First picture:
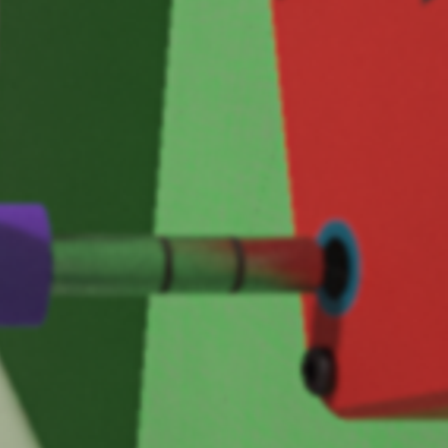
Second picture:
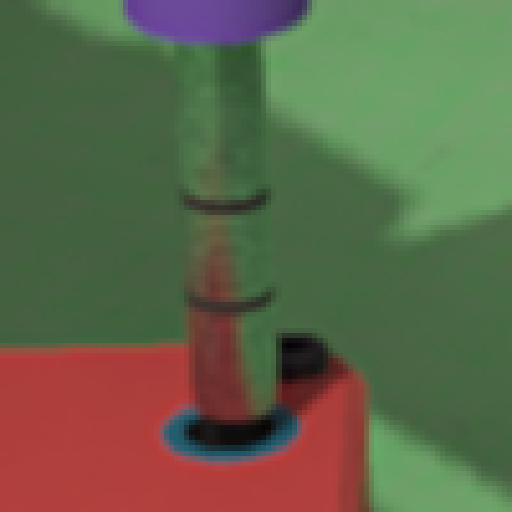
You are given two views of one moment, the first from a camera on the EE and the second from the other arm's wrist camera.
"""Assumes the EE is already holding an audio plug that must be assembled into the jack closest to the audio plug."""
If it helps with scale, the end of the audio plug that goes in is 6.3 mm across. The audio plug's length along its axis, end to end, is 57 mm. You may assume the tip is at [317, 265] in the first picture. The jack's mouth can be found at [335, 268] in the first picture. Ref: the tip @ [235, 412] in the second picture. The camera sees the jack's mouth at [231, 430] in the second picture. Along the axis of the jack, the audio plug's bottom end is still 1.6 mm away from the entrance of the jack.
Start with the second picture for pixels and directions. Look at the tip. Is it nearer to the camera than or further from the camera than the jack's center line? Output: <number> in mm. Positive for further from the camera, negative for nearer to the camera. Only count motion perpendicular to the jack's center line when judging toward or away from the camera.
-0.5

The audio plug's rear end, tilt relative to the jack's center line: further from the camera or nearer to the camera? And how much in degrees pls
nearer, 0.2 degrees

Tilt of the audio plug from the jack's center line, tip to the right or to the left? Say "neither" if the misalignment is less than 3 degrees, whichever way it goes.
neither

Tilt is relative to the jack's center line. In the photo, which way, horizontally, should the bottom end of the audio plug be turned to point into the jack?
Right
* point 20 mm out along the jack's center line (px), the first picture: [150, 267]
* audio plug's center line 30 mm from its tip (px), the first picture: [38, 265]
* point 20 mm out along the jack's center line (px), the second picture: [211, 169]
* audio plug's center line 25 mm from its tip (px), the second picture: [220, 79]
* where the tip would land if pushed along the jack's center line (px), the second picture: [236, 432]
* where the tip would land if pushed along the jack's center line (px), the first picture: [332, 265]

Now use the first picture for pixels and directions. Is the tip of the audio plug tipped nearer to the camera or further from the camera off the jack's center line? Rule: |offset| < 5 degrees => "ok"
ok
